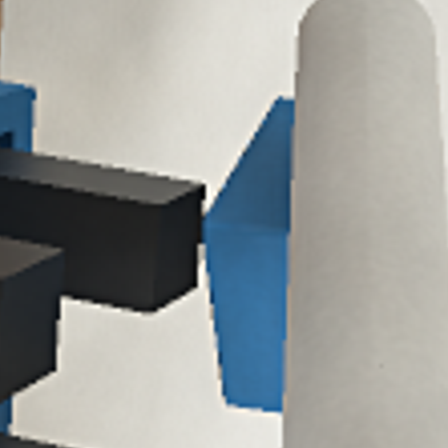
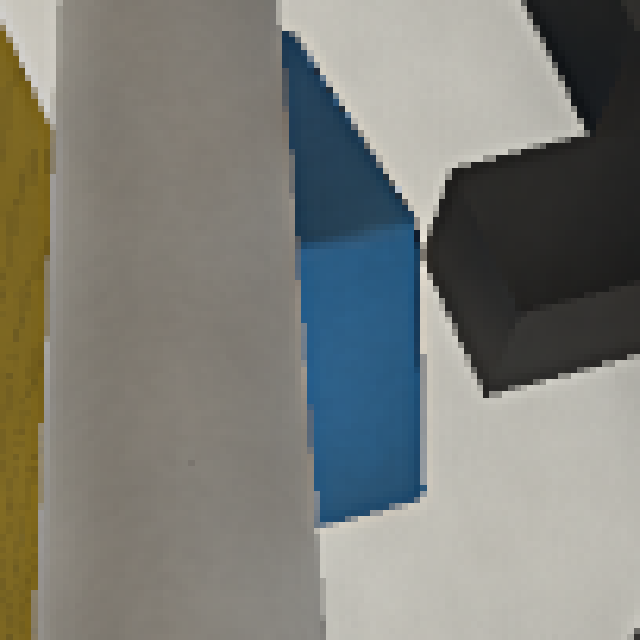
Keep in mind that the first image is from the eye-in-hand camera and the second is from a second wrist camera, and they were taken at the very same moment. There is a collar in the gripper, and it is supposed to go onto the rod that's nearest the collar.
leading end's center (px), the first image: (251, 248)
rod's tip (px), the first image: (179, 248)
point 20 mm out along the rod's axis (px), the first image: (414, 292)
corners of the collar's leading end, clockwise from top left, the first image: (277, 92), (296, 271), (223, 410), (198, 222)
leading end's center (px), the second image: (358, 261)
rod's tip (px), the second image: (468, 283)
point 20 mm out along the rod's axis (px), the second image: (107, 378)
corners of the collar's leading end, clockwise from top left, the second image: (291, 22), (420, 220), (427, 506), (305, 295)
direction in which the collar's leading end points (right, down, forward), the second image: [0.95, -0.22, 0.23]
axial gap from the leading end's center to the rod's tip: 5 mm
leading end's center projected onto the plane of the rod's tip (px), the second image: (446, 238)
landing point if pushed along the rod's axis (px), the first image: (194, 237)

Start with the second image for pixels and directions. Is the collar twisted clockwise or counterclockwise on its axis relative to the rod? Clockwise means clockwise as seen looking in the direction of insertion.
counterclockwise

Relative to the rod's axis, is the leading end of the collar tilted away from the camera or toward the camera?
toward

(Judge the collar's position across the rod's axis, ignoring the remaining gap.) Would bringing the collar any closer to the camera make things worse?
No

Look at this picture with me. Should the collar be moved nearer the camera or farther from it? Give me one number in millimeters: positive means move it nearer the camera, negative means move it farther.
+1 mm

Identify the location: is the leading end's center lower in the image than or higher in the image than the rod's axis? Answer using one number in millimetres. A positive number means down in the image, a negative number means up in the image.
-3
